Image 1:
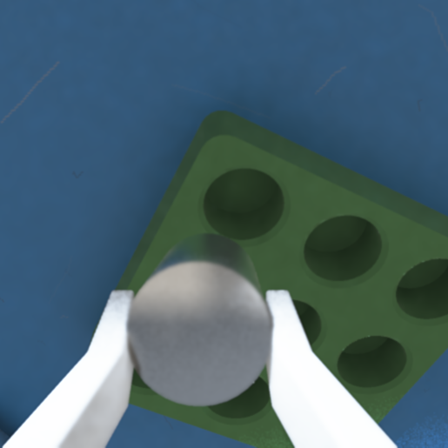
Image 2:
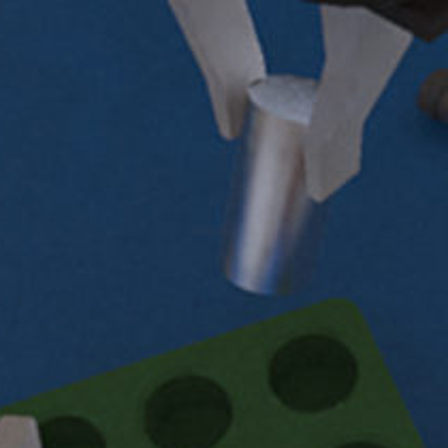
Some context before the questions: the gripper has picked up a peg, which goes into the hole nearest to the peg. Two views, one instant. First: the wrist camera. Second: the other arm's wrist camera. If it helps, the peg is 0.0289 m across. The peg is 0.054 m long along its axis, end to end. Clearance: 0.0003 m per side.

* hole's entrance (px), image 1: (244, 207)
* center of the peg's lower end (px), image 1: (207, 282)
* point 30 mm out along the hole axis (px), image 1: (250, 253)
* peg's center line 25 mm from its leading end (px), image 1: (203, 301)
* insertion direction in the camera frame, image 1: [0.00, -0.48, 0.88]
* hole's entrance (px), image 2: (312, 369)
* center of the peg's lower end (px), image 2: (266, 265)
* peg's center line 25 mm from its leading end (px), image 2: (281, 191)
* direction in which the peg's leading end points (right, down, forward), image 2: [-0.22, 0.80, 0.55]
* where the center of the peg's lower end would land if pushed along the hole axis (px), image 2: (280, 346)
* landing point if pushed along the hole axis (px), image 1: (205, 210)

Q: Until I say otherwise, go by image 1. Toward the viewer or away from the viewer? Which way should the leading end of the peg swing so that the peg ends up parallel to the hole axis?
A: toward

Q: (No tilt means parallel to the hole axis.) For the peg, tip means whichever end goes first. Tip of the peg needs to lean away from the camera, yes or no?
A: No

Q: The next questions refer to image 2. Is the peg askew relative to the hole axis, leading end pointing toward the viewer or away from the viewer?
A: toward

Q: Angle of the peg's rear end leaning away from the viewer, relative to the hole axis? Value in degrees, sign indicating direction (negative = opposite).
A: +18
